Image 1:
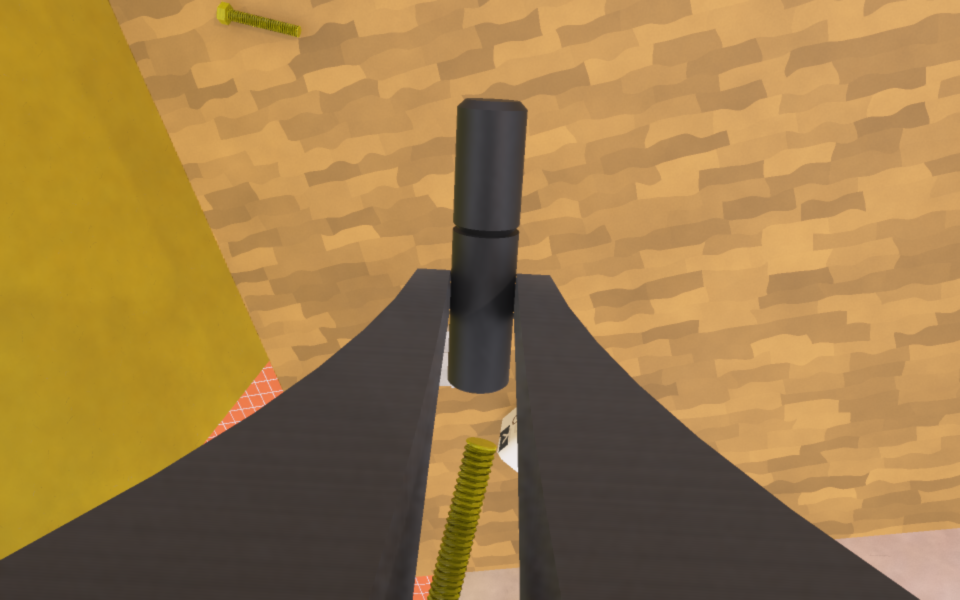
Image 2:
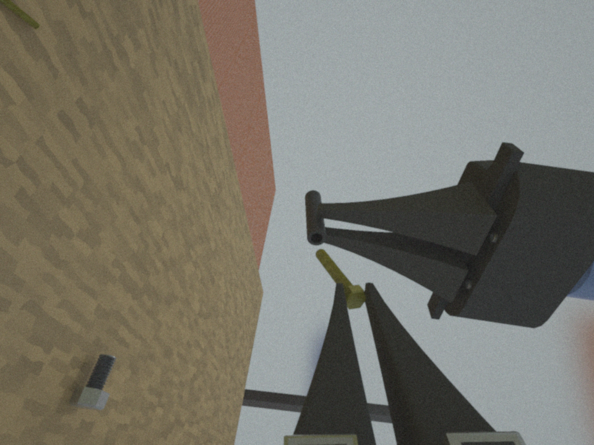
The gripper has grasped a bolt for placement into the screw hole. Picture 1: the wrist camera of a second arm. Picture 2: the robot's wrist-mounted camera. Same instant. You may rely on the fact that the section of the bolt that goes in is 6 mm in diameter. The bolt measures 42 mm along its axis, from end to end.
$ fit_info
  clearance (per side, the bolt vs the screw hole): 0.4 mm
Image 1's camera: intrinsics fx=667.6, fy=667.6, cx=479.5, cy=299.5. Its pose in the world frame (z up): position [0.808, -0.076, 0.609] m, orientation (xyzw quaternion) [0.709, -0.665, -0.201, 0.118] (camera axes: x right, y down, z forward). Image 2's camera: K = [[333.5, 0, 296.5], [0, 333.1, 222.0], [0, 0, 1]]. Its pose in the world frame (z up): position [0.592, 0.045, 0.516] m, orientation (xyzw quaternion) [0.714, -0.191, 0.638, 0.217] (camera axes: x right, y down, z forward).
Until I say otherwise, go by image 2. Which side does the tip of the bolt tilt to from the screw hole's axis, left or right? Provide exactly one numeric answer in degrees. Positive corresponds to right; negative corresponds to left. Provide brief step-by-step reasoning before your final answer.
Tip at (320, 253)
30 mm back along its center line: (344, 284)
If it were straight, that would be at (324, 294)
The difference has a component of 20.7 px right
At about 2.2 px/mm, that's 20.7 / 2.2 = 9.4 mm
Its back end leans asin(9.4 / 30) = 18° that way, so its tip points left
Answer: -18

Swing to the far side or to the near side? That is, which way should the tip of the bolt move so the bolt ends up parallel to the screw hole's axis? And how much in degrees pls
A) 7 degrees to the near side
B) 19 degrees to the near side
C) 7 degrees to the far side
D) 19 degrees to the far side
A

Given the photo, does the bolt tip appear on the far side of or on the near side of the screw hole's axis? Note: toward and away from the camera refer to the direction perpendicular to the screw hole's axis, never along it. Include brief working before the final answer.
Image 2: tip at (320, 253), screw hole at (316, 238)
Image 1: tip at (481, 442), screw hole at (478, 380)
Let g be the gap along the axis, d the offset away from image 2's camera, and s the offset to the right in image 2
s ≈ 1.1 mm
In image 2 it looks 8.2 mm out along the axis: 0.59 g + 0.8 d = 8.2
In image 1 it looks 11.1 mm out along the axis: 0.9 g + 0.1 d + 0.43 s = 11.1
Solving: g = 11.6 mm, d = 1.7 mm
Answer: far side

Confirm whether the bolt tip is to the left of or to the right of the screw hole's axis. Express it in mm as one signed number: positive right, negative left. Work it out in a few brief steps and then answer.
Tip at (320, 253), screw hole at (316, 238)
Gap along the axis ≈ 11.6 mm
Pushed straight in, it lands at (319, 240)
Its miss has a component of 2.0 px right
Scale that way ≈ 1.79 px/mm
Offset = 2.0 / 1.79 = 1.1 mm
Answer: 1.1
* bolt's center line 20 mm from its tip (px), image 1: (456, 546)
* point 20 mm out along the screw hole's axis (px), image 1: (472, 476)
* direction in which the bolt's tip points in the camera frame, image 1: [0.24, -0.97, -0.05]
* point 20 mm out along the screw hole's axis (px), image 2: (318, 261)
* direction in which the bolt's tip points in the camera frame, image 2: [-0.30, -0.39, 0.87]
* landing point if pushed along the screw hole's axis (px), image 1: (485, 384)
